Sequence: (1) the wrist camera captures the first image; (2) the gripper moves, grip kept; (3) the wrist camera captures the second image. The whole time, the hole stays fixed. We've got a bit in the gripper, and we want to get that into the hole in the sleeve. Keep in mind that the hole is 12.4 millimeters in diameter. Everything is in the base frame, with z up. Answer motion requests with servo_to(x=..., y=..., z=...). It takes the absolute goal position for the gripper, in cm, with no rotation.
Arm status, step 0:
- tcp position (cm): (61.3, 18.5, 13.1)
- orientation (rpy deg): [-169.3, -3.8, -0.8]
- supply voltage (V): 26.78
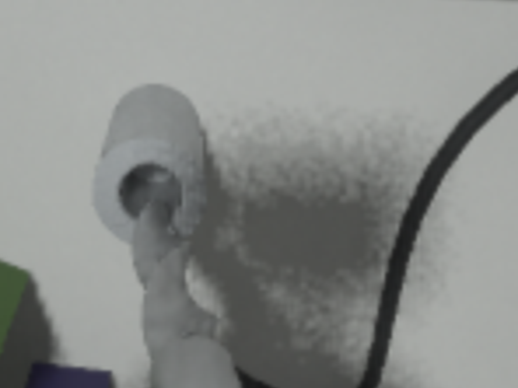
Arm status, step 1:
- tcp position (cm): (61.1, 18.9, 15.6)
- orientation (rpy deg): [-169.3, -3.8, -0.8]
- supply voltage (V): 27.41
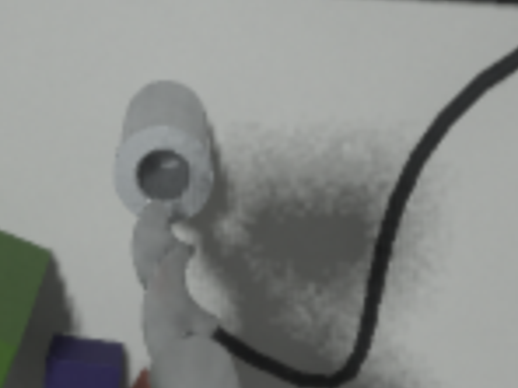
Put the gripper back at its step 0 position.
servo_to(x=61.3, y=18.5, z=13.1)
